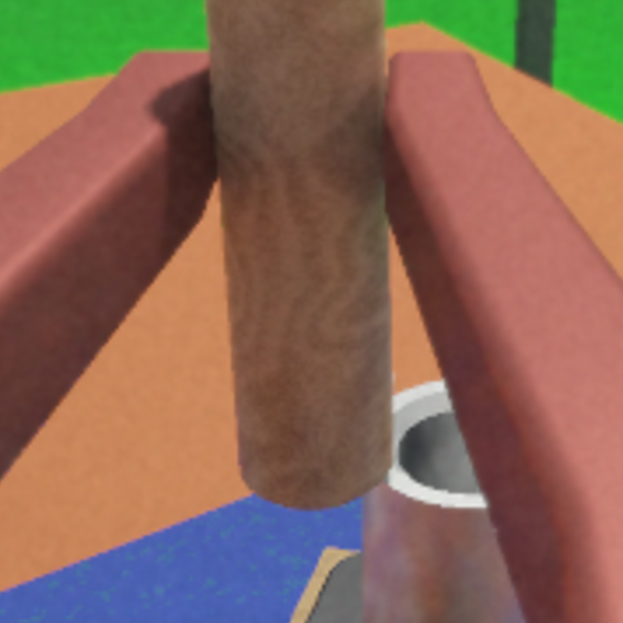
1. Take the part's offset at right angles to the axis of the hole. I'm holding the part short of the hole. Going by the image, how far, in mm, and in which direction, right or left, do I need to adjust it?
19 mm, right
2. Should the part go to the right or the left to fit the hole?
It should go to the right.
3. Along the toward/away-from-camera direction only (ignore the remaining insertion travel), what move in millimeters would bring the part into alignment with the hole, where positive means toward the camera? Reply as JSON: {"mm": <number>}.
{"mm": -7}
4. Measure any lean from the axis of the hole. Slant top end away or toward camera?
away
